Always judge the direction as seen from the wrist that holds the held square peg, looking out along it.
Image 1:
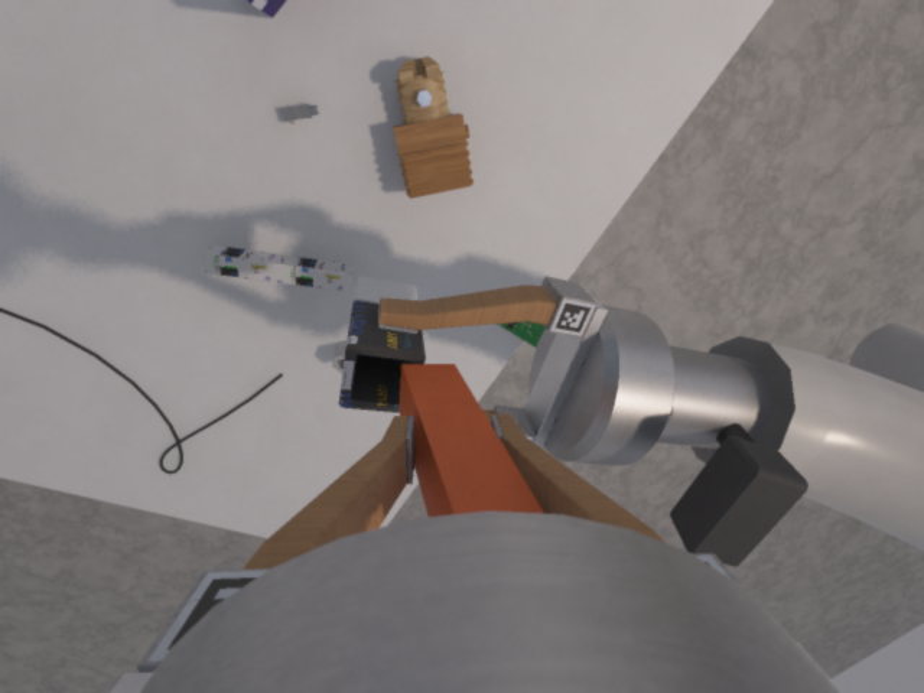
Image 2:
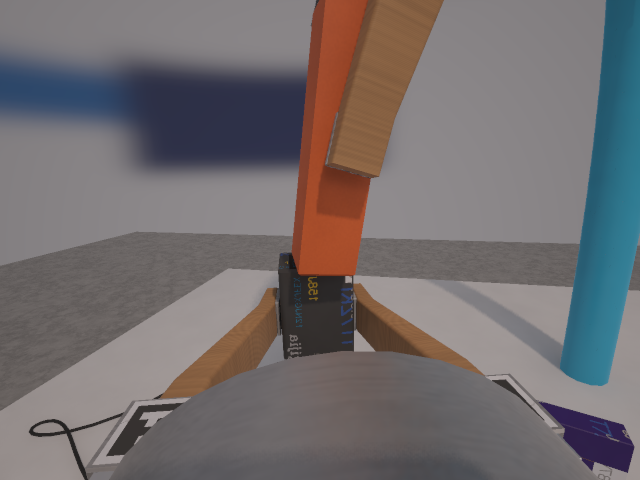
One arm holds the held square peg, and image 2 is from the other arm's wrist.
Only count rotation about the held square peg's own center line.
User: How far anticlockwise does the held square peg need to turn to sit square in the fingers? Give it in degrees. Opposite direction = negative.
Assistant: 6
